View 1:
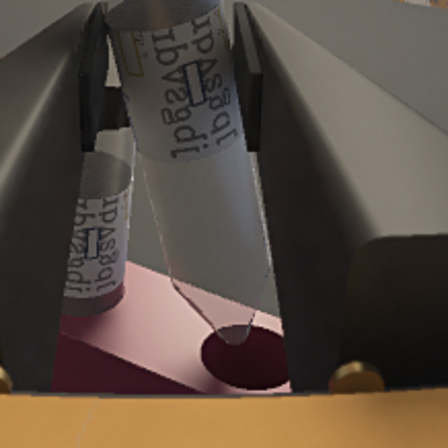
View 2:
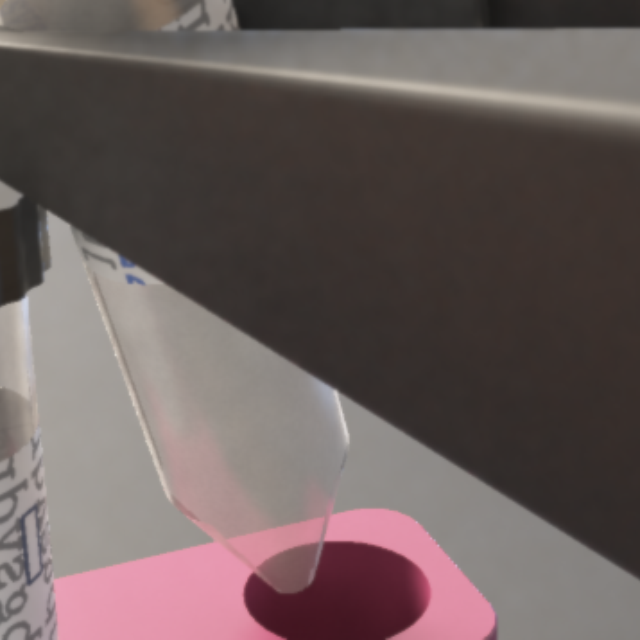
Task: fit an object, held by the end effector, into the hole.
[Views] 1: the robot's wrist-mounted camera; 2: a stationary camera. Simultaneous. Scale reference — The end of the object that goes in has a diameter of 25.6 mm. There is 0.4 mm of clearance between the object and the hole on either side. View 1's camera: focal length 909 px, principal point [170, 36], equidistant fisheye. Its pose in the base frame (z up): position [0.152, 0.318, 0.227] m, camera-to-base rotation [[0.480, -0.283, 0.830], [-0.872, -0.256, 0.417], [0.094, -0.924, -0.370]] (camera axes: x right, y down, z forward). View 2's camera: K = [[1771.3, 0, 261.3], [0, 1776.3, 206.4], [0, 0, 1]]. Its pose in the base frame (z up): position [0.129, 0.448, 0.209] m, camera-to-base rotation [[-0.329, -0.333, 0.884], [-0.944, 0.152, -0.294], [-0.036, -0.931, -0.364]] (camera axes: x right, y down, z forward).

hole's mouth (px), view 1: [250, 356]
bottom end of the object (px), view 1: [235, 336]
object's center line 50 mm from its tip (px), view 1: [200, 178]
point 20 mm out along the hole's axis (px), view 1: [261, 297]
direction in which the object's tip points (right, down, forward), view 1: [0.20, 0.91, 0.37]
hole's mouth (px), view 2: [336, 591]
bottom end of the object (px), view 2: [292, 576]
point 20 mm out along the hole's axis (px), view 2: [333, 466]
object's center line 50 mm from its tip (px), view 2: [205, 298]
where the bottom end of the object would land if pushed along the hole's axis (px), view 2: [292, 591]
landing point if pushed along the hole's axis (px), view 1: [234, 343]

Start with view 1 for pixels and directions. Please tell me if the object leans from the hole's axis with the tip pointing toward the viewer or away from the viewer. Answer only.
away

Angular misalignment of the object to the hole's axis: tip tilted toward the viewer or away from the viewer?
away

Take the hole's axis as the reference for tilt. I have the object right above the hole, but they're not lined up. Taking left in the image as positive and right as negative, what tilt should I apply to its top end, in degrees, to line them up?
-17°

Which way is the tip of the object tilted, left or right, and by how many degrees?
Right, 17 degrees

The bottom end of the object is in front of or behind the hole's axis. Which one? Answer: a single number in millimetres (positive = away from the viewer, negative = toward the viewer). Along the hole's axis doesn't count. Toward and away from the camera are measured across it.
4

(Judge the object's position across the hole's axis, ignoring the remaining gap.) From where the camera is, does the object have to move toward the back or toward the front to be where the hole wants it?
front
